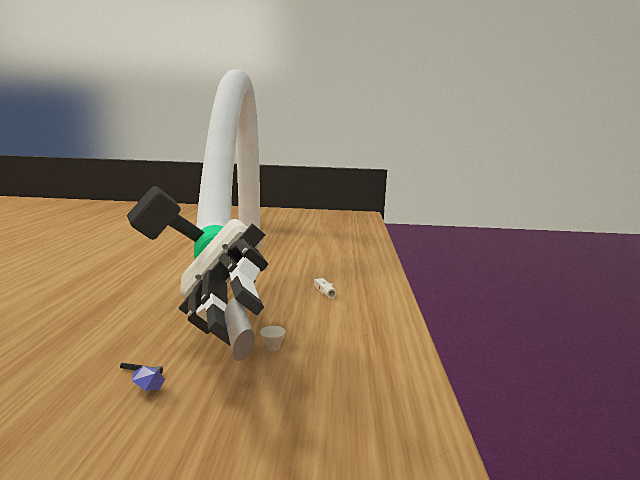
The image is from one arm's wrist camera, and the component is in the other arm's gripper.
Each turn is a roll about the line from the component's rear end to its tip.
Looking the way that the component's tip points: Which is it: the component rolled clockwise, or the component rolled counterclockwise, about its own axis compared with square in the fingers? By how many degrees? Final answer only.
19° clockwise
